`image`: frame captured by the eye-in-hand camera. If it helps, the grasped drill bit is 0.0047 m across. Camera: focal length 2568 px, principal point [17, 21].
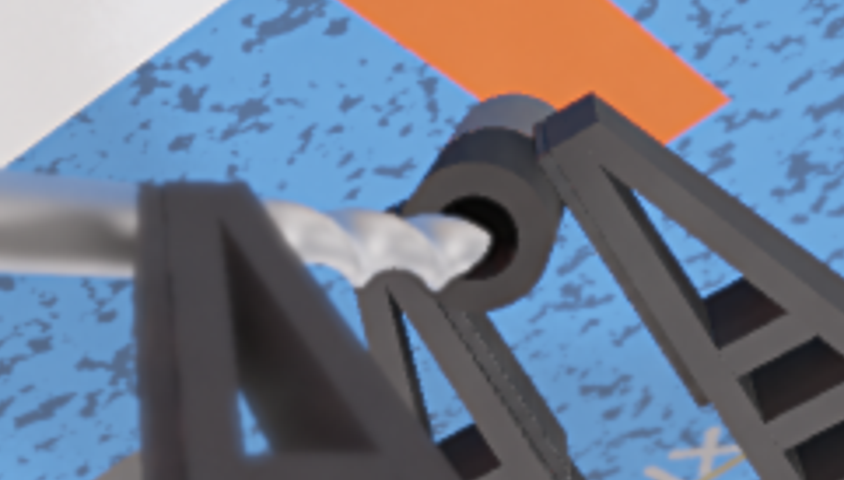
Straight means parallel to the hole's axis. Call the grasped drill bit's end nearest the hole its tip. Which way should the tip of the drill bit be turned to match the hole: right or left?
Left
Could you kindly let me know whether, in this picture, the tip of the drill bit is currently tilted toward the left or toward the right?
The tip is tilted toward the right.
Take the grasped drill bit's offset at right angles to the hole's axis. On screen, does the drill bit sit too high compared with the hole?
Yes
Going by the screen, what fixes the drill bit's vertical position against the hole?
Bring it lower
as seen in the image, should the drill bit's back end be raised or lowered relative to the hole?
it should be lowered.
